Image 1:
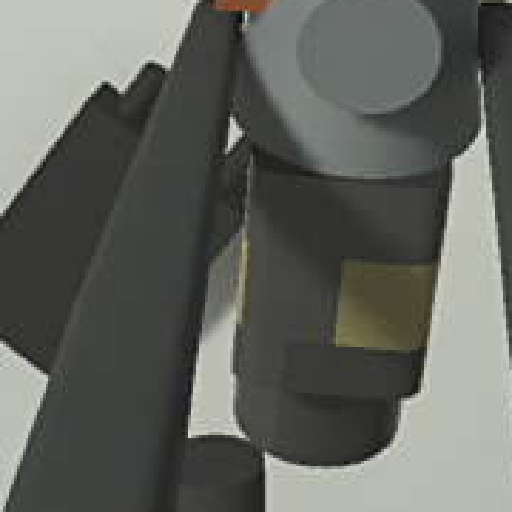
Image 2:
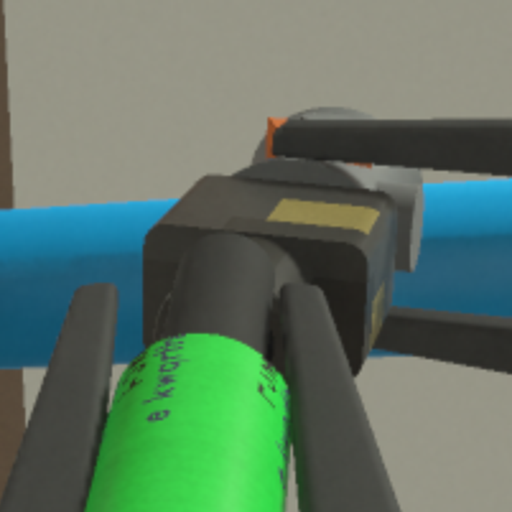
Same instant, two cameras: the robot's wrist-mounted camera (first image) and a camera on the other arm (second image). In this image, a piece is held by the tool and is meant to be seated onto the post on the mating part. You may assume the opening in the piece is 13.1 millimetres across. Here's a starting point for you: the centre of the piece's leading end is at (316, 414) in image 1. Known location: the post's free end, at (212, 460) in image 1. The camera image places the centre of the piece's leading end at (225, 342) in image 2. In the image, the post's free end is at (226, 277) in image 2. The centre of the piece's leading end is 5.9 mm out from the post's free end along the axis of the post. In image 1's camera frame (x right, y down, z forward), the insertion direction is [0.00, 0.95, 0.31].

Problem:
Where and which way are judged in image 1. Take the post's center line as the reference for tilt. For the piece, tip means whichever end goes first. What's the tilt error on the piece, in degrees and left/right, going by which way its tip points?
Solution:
5° left
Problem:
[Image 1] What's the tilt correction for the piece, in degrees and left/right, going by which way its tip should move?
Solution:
5° right
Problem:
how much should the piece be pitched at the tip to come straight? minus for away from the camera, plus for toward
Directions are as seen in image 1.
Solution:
+10°
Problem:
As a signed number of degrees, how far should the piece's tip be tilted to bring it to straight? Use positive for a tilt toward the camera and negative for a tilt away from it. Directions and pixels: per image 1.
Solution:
+10°
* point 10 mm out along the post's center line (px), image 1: (211, 383)
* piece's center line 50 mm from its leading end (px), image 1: (362, 31)
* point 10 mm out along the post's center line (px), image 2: (231, 244)
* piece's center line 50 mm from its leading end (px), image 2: (303, 230)
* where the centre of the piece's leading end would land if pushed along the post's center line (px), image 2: (221, 363)
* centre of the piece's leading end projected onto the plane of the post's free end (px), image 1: (316, 459)
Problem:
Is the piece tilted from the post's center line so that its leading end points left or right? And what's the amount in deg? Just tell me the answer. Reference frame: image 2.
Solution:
left, 11°
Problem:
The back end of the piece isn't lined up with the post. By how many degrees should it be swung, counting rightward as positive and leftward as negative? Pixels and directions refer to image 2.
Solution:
-11°
